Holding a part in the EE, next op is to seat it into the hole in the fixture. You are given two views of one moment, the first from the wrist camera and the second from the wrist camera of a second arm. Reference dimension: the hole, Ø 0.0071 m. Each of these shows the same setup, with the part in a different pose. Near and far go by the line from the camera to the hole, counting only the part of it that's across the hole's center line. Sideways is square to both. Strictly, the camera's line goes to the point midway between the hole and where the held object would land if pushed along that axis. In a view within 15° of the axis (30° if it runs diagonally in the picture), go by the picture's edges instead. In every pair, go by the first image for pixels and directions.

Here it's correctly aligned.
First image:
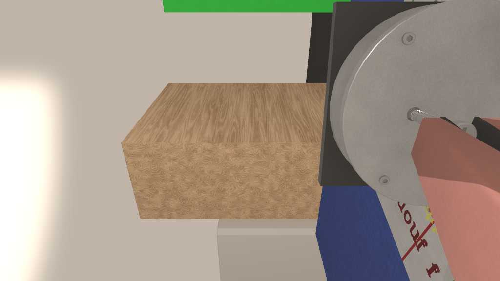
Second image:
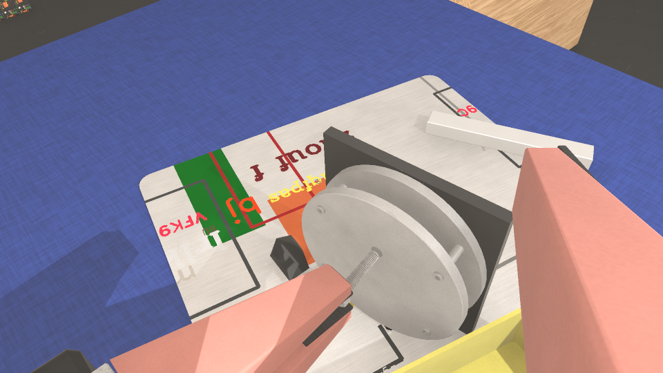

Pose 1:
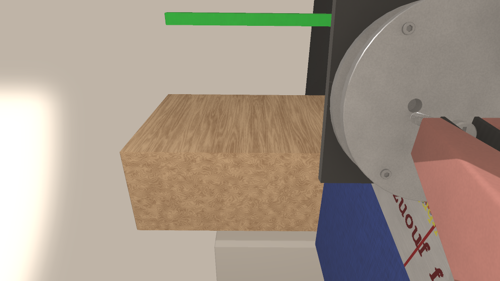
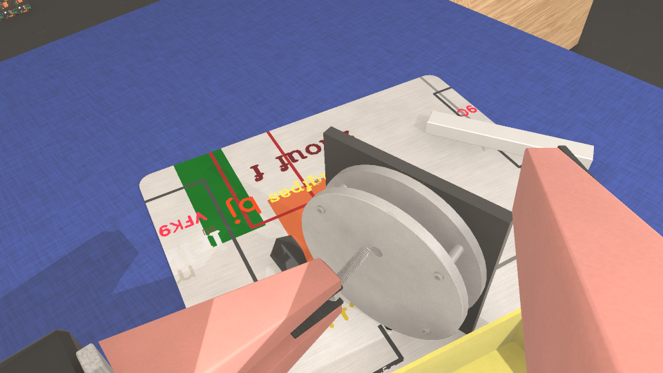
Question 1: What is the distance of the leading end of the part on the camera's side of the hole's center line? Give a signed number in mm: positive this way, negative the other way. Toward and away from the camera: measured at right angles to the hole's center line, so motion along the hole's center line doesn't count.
-2.0
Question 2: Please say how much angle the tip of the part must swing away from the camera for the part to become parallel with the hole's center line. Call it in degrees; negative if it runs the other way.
0
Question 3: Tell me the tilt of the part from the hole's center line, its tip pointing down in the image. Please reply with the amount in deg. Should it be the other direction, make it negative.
0
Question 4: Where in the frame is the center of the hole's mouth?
(414, 105)
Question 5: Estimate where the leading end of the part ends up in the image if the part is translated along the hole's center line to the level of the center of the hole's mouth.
(413, 116)
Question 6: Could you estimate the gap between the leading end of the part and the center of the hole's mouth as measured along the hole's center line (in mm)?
2.1

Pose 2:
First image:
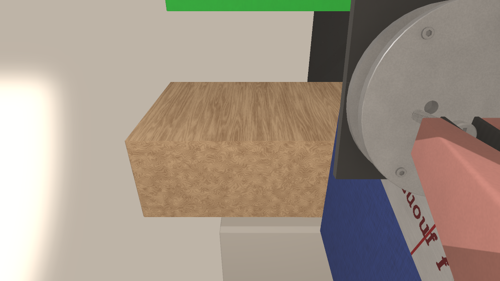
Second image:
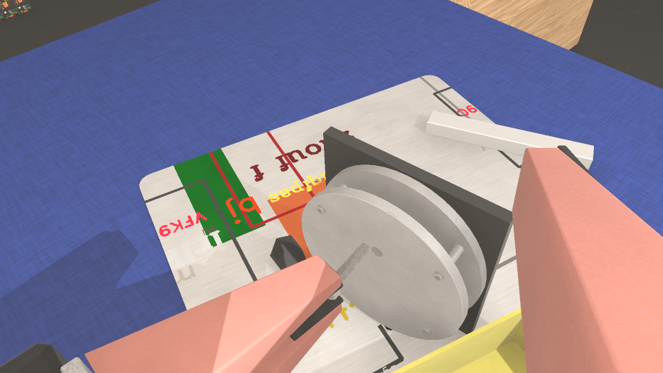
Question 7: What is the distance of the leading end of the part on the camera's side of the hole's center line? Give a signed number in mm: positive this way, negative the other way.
+9.2
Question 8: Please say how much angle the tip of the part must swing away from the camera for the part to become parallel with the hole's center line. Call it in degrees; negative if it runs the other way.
0
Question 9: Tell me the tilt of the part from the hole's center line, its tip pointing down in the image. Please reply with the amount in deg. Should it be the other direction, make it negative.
0
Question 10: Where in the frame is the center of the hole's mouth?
(431, 107)
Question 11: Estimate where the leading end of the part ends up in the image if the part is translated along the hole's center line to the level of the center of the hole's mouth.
(409, 111)
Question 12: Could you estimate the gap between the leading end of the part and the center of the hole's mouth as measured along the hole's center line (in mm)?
7.0
